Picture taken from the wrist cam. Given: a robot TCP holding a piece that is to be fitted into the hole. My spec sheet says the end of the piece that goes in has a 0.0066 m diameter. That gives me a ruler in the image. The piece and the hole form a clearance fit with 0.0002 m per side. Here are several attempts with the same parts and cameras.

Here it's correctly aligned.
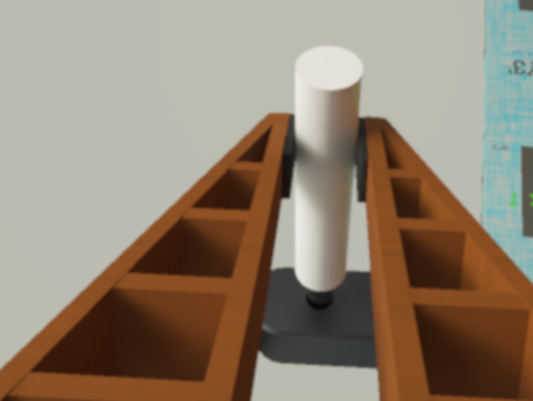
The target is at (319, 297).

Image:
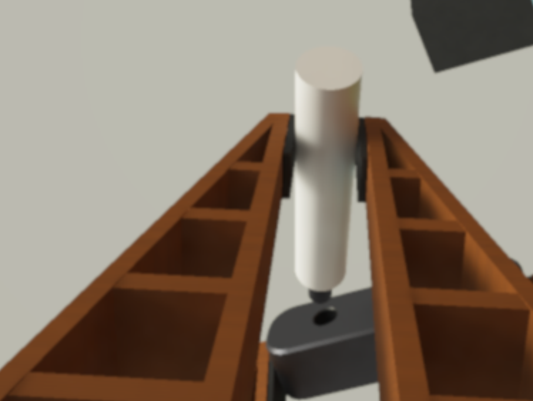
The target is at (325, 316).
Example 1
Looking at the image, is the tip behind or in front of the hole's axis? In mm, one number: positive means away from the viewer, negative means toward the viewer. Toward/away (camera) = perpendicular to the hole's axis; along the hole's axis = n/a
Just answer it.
-5.6
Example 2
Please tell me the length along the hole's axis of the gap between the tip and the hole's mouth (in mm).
10.6

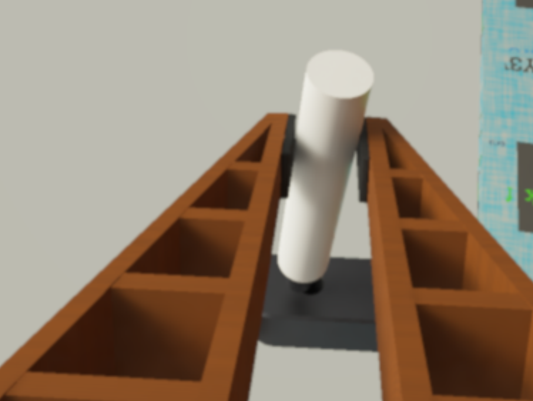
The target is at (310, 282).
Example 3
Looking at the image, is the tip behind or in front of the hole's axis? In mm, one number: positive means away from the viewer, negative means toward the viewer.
-2.8
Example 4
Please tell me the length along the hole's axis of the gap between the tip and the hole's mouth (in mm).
5.0

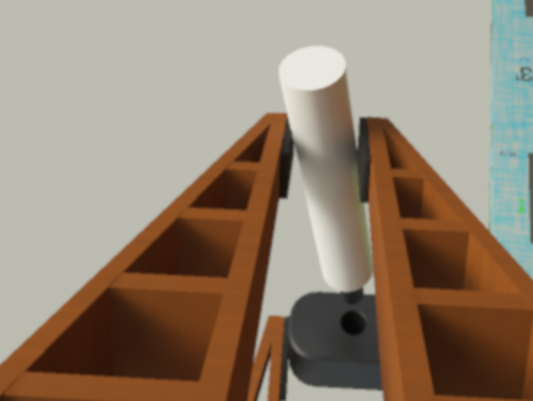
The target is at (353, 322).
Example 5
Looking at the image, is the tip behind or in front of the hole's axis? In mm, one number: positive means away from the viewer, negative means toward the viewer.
1.8
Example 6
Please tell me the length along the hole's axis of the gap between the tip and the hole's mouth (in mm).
11.3

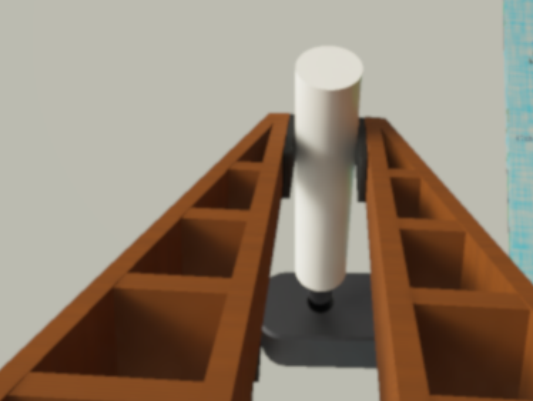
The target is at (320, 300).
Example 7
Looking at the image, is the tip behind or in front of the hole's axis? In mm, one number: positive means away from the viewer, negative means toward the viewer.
-1.3
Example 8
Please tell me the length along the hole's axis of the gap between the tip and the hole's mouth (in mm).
6.0

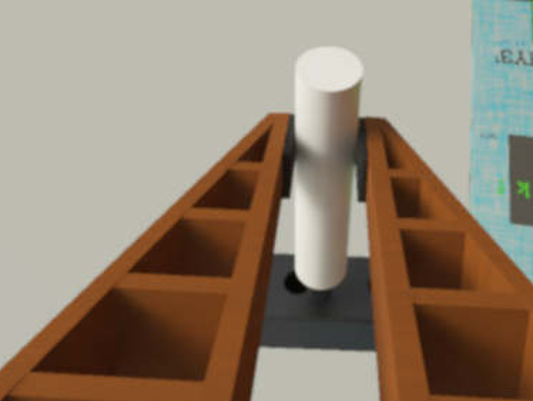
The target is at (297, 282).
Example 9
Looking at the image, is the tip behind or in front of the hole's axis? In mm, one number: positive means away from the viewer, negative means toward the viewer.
-3.2
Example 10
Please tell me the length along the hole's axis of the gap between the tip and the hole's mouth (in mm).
1.1

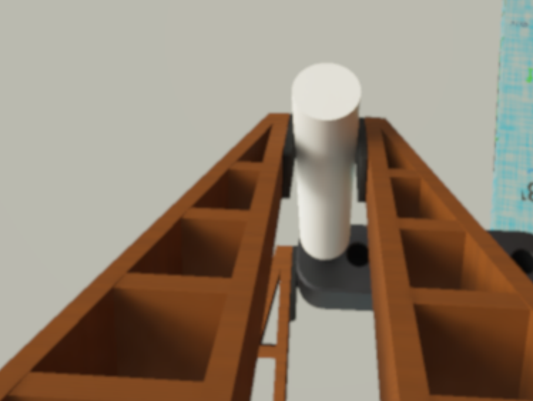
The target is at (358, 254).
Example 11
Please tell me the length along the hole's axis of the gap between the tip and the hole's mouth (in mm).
1.3

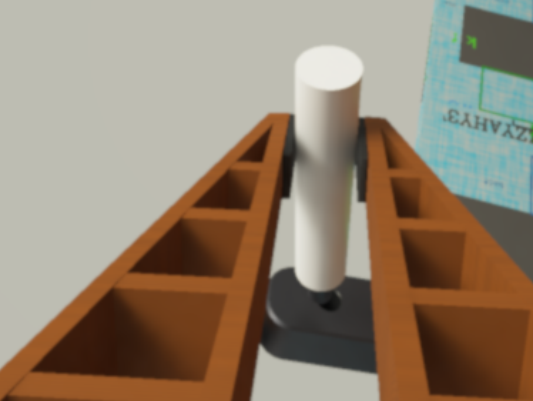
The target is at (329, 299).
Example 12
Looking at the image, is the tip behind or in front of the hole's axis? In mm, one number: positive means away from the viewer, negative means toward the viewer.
-6.0
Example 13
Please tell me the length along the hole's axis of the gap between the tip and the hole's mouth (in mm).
9.1
